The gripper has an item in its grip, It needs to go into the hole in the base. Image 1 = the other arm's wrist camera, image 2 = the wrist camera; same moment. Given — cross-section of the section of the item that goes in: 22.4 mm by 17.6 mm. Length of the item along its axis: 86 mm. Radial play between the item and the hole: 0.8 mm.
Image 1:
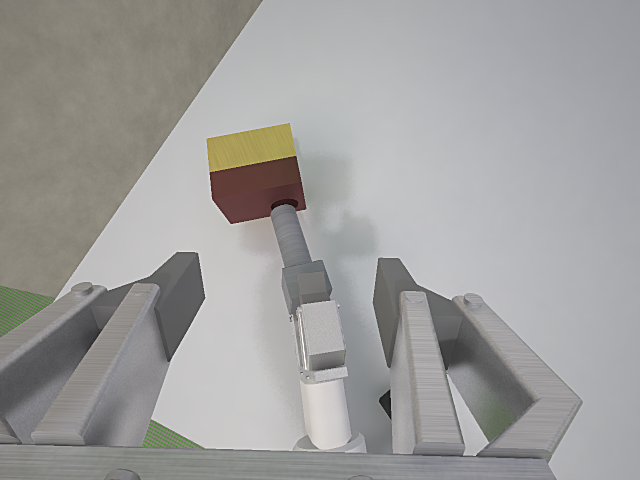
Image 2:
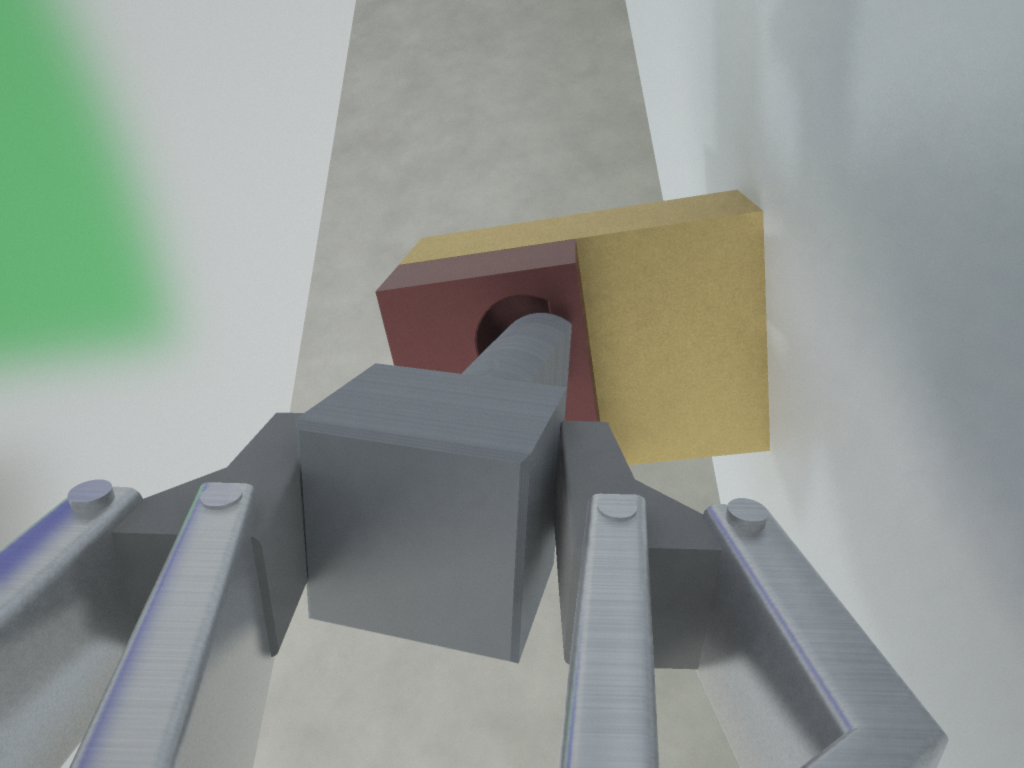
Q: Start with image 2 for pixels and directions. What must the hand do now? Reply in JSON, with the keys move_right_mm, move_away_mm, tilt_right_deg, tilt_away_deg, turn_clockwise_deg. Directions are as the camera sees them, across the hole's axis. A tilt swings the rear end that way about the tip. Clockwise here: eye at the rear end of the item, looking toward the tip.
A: {"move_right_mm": -5.0, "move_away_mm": -1.6, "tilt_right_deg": 10, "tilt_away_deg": 4, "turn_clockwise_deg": -11}
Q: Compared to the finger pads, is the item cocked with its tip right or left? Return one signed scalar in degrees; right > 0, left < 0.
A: 14
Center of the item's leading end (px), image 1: (282, 212)
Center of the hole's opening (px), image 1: (284, 205)
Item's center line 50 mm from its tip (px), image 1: (297, 261)
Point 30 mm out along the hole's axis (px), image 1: (290, 237)
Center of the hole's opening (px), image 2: (524, 342)
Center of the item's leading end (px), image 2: (543, 358)
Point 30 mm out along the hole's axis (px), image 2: (514, 394)
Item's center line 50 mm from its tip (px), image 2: (484, 439)
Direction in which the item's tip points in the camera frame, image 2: [0.25, -0.32, 0.91]
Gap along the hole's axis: 4 mm
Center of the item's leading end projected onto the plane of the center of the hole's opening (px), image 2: (543, 352)
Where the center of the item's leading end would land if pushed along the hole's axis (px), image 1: (282, 208)
